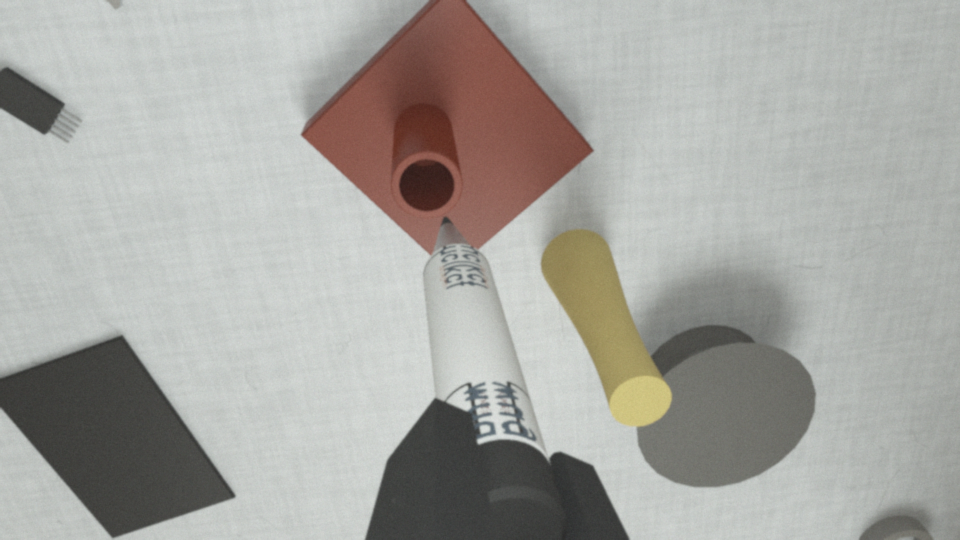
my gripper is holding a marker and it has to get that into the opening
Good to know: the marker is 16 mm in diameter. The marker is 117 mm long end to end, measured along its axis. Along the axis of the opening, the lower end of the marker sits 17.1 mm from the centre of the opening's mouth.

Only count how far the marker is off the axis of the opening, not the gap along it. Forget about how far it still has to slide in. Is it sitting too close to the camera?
No

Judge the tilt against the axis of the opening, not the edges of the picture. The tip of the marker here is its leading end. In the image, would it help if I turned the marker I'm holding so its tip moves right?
Yes

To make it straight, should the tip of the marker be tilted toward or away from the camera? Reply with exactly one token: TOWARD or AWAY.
TOWARD

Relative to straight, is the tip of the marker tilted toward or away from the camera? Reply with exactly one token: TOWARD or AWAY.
AWAY
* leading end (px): (445, 219)
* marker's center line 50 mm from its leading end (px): (462, 303)
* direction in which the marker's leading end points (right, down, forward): [-0.12, -0.43, 0.90]
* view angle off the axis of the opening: 20.8°
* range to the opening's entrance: 21.7 cm
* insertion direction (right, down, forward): [-0.09, -0.46, 0.88]
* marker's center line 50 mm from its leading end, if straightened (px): (456, 310)
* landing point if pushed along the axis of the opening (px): (443, 196)
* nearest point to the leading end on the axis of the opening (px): (428, 207)
